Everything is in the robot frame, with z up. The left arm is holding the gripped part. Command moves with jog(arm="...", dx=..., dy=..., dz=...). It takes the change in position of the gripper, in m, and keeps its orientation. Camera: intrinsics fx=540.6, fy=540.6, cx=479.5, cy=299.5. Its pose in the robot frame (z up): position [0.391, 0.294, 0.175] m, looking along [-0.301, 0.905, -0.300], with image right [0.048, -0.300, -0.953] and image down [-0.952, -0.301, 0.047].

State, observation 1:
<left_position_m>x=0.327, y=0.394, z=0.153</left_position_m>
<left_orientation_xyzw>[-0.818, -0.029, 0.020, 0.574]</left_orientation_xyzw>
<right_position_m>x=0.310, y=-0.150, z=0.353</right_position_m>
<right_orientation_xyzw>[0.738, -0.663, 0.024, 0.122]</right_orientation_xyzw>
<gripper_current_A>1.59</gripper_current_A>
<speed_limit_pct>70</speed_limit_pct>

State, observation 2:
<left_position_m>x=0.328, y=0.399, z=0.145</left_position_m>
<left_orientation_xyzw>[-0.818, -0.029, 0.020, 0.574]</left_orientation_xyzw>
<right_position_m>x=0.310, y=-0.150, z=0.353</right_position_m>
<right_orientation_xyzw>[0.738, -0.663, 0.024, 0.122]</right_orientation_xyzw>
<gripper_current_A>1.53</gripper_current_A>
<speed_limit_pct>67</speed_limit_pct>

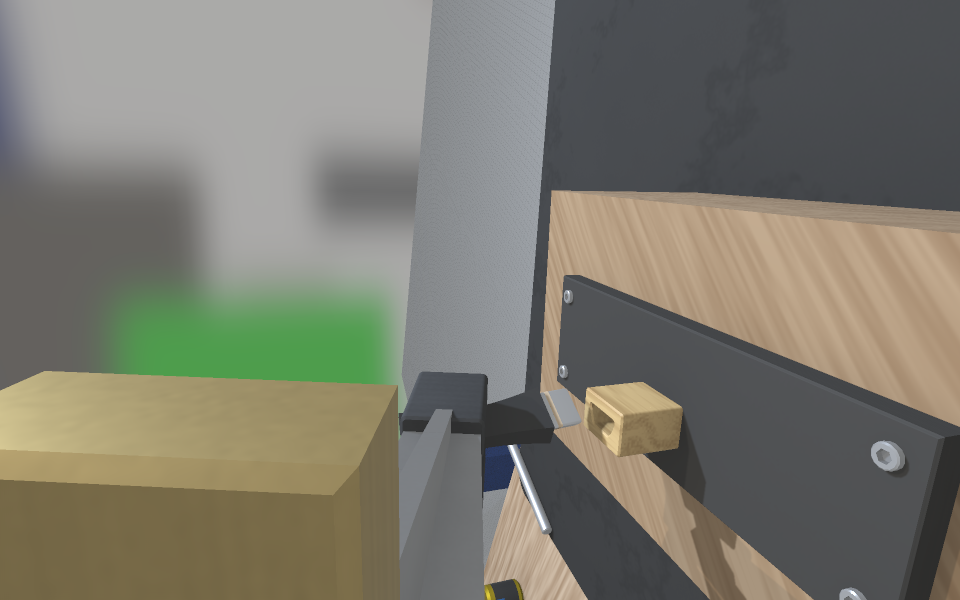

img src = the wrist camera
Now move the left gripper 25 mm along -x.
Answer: jog(arm="left", dx=-0.025, dy=0.000, dz=0.000)
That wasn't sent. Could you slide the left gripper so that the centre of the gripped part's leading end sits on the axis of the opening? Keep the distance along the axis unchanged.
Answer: jog(arm="left", dx=-0.001, dy=-0.005, dz=0.000)
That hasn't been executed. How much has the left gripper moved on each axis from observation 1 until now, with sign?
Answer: x=0.001, y=0.005, z=-0.008
